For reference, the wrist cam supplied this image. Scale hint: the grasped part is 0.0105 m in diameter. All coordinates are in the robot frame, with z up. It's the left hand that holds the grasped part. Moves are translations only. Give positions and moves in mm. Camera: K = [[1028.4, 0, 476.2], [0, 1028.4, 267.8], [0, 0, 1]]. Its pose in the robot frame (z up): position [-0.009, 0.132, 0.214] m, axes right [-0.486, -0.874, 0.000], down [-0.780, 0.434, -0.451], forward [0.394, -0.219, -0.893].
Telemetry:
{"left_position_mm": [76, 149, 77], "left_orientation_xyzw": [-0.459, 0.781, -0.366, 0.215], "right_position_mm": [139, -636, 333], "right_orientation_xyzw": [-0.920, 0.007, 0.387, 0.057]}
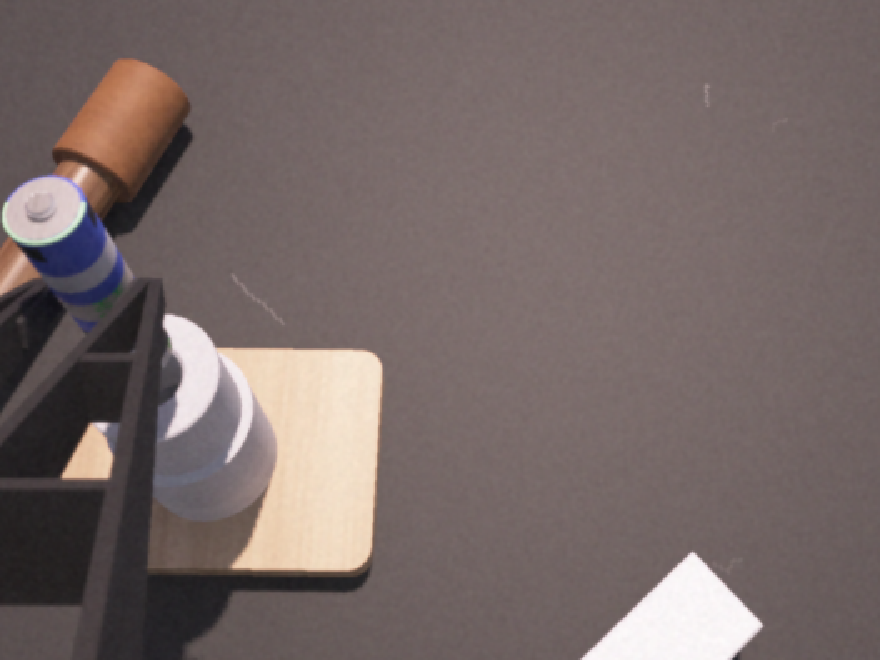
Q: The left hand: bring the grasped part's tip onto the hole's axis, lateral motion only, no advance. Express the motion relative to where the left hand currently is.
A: [1, 2, 0]
